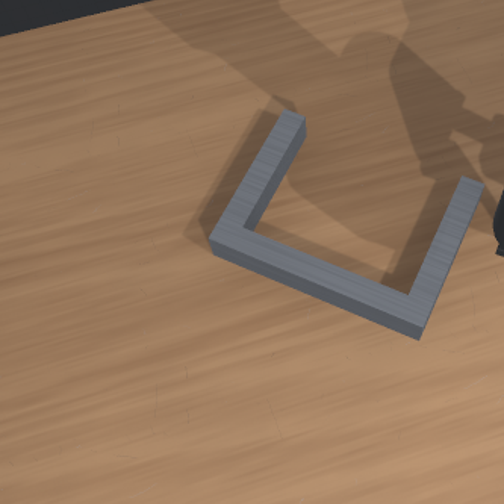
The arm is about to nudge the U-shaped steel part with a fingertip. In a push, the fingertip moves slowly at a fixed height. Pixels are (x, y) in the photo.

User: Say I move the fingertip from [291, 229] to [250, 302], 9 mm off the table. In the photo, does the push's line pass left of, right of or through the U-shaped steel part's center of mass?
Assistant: Left of it

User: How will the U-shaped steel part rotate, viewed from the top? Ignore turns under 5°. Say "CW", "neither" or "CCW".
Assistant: CCW
